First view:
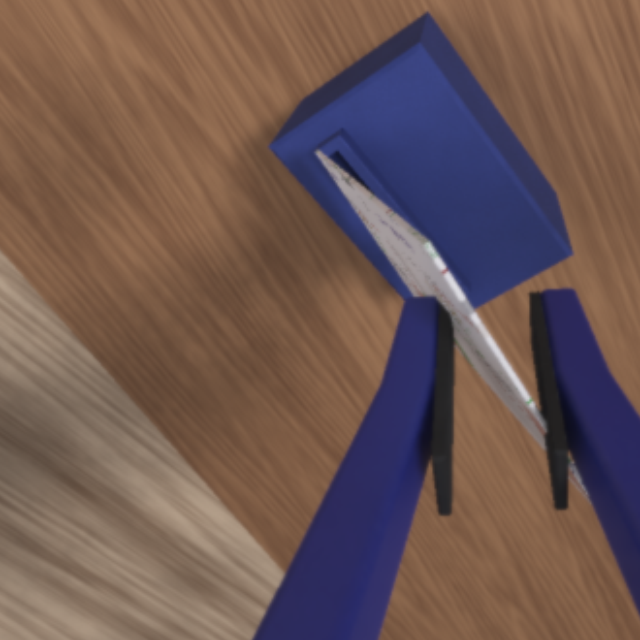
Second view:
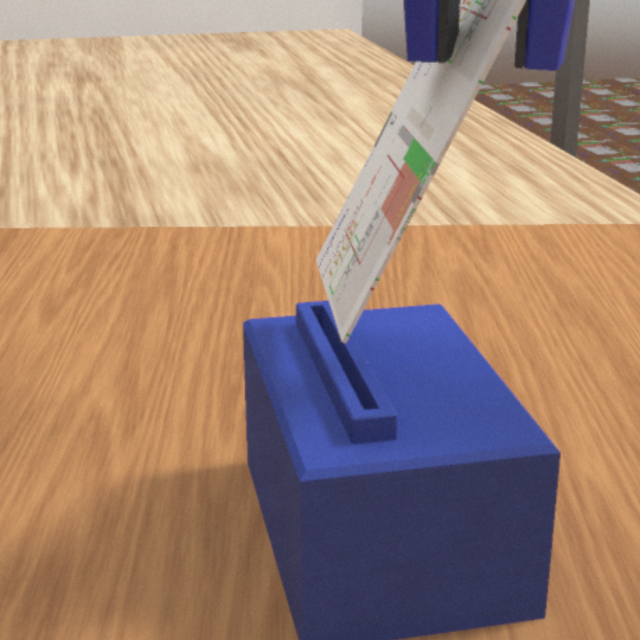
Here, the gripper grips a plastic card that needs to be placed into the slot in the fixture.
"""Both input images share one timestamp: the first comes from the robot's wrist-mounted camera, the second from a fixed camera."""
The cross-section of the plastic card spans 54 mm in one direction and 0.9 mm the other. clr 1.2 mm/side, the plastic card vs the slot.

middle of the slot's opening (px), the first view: [396, 228]
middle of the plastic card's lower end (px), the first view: [373, 233]
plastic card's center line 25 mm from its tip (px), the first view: [400, 262]
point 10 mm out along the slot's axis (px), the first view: [392, 247]
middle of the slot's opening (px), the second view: [341, 352]
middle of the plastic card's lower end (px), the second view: [329, 298]
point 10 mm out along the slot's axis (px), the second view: [341, 310]
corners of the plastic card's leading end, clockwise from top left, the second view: [316, 262], [319, 264], [344, 341], [340, 340]
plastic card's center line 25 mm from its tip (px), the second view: [380, 198]
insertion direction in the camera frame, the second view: [-0.01, 0.91, 0.40]
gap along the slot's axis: 10.3 mm
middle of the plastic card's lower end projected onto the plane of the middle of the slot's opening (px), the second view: [329, 341]
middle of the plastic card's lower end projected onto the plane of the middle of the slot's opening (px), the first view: [378, 214]

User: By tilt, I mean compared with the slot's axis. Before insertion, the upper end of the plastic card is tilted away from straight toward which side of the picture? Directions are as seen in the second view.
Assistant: Right

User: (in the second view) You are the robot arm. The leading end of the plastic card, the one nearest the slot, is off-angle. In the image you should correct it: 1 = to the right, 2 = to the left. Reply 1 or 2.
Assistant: 1

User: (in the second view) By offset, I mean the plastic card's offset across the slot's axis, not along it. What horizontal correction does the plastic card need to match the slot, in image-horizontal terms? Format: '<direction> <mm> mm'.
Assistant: right 2.7 mm

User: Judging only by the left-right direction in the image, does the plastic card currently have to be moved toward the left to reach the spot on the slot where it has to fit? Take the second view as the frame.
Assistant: No

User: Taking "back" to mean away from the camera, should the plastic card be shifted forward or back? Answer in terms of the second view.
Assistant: forward

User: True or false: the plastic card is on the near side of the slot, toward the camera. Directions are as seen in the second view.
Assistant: False

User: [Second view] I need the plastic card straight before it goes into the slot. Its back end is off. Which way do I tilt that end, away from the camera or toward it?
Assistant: Toward the camera.

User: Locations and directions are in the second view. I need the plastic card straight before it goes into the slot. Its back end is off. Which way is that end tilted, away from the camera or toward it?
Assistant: Away from the camera.

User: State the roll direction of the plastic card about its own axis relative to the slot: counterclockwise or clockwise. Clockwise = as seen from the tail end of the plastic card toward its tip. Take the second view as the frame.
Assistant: clockwise

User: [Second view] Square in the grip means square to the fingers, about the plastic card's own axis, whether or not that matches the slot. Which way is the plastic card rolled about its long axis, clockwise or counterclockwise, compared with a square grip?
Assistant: counterclockwise

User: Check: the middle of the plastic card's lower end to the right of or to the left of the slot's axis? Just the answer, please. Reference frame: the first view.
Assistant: left

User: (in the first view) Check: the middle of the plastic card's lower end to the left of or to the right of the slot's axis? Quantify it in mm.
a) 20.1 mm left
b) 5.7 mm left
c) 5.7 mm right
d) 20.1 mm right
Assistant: b
